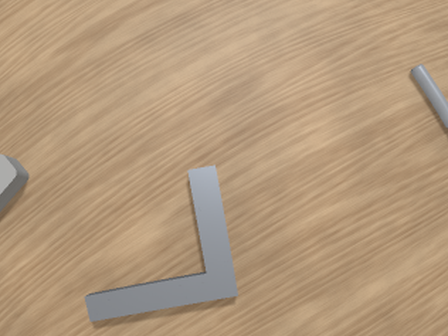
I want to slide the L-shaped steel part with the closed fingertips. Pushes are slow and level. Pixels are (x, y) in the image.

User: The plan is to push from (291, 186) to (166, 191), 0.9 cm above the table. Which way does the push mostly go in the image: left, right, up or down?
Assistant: left

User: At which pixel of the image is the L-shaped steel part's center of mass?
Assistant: (180, 264)

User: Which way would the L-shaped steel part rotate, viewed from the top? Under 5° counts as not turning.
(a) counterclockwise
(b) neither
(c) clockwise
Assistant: a
